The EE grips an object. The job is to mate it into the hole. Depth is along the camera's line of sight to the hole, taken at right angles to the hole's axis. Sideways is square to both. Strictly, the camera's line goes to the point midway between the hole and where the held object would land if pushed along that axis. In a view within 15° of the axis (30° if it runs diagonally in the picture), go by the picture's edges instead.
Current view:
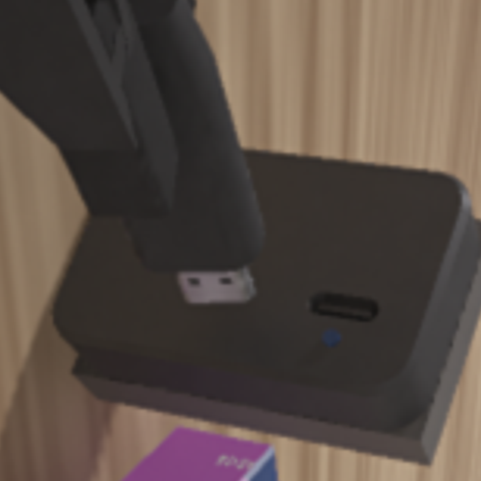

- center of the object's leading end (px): x=219, y=295
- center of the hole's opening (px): x=343, y=306
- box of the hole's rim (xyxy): [307, 291, 379, 321]
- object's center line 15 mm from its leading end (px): x=178, y=183
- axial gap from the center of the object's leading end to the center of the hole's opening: 3.5 mm
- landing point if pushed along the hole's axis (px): x=231, y=313
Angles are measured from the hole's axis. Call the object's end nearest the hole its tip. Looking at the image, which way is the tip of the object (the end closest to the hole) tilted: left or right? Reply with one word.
left
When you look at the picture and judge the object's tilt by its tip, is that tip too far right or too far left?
The tip is too far left.
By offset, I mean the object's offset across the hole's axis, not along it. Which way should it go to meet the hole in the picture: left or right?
Right
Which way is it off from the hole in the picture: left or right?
Left
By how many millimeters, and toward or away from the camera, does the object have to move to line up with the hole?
6.9 mm toward the camera.
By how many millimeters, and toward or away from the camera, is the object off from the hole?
6.9 mm away from the camera.
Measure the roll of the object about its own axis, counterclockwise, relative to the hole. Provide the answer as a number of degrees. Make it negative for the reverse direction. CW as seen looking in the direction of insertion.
15
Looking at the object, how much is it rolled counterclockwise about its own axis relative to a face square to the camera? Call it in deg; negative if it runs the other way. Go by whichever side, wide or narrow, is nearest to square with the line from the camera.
-23
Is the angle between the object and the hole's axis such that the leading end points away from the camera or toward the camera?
toward
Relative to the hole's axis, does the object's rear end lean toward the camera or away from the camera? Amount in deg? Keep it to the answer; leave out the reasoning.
away, 6°
